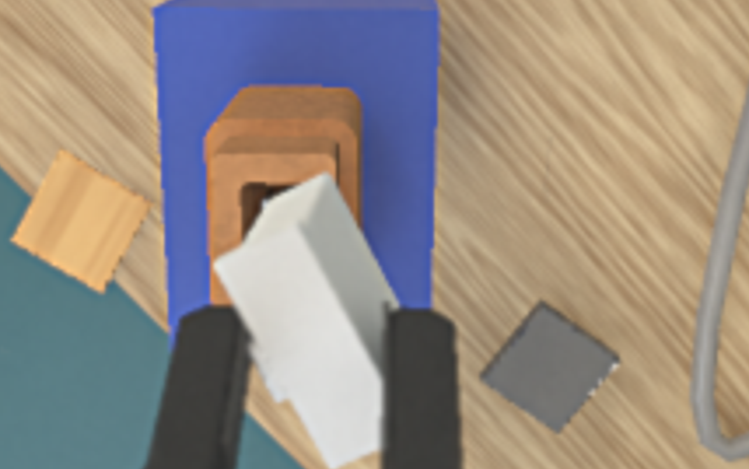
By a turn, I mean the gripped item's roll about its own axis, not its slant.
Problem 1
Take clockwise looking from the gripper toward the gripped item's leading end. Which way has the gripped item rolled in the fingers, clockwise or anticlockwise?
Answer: anticlockwise

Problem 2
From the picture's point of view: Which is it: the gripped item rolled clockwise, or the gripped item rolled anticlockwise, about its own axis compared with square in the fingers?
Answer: anticlockwise
